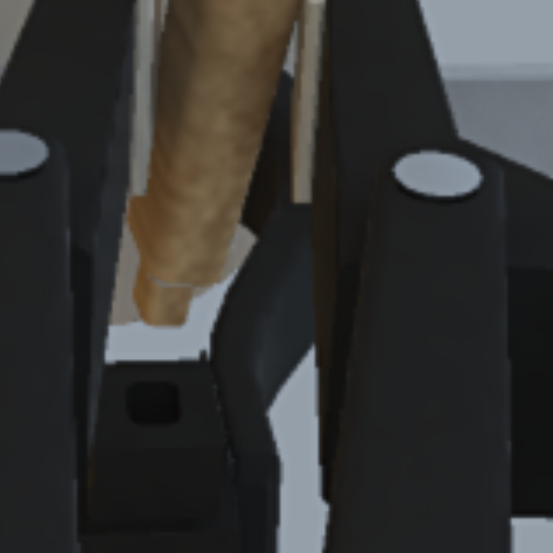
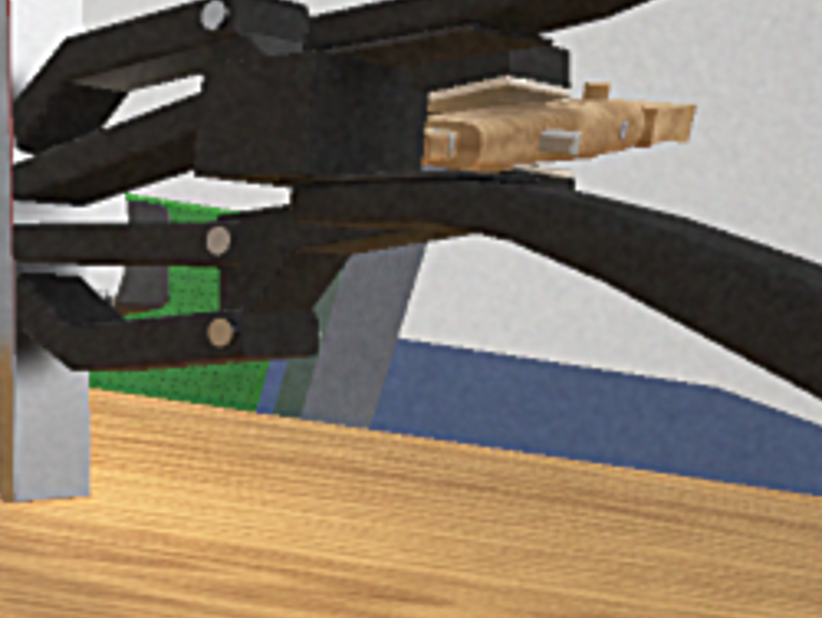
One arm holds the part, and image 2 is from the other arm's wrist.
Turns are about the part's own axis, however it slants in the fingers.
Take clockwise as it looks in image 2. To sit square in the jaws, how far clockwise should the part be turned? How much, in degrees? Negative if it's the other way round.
-17
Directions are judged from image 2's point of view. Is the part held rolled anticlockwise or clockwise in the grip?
clockwise
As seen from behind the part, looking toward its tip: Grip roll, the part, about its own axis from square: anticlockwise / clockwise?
anticlockwise
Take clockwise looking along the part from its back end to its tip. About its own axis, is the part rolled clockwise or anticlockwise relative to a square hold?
anticlockwise
